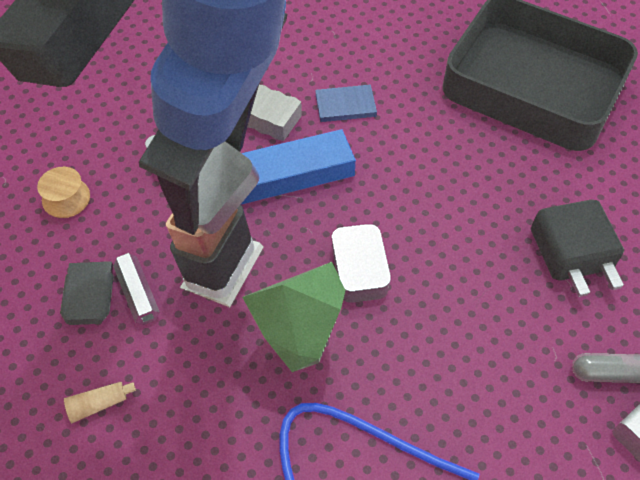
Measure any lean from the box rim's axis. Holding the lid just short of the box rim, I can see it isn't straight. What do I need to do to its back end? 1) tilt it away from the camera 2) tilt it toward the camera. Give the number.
1
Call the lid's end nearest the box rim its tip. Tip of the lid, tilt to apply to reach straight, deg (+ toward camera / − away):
15°
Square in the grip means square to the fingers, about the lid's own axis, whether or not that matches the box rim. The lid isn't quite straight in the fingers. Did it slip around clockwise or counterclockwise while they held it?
It slipped around clockwise, 17 degrees.
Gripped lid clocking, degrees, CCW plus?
-17°
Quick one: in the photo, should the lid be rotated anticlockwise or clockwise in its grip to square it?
It should be rotated anticlockwise in its grip.
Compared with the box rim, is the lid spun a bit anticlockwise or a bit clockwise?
clockwise
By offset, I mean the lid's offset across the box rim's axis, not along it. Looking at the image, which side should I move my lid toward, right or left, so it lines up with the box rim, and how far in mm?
Left, 13.0 mm
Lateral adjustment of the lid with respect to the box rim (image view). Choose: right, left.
Left
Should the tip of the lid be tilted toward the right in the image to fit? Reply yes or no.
no
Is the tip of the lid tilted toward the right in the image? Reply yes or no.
yes
